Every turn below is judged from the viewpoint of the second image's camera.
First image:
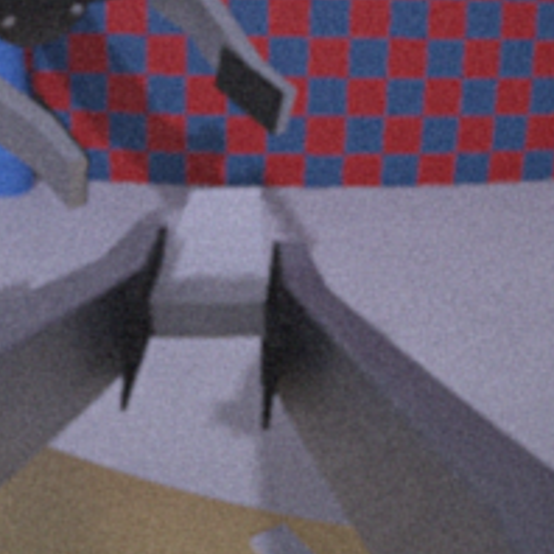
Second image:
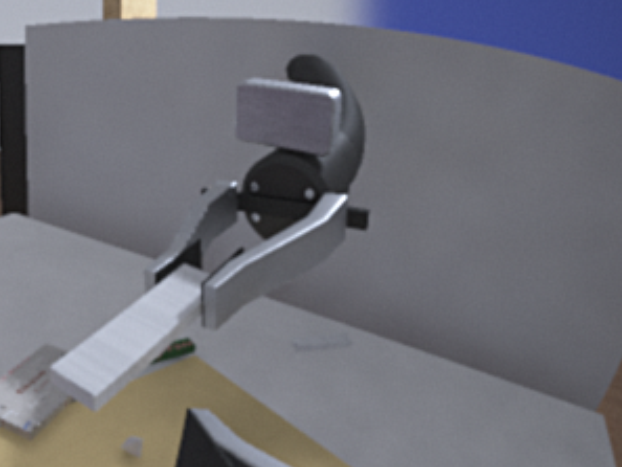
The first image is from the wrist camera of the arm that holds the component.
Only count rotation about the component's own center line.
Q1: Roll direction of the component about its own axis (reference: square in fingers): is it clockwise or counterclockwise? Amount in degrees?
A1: clockwise, 9.7°
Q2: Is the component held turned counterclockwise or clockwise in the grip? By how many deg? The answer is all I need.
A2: clockwise, 9.7°
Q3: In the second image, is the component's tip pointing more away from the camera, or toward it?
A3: toward
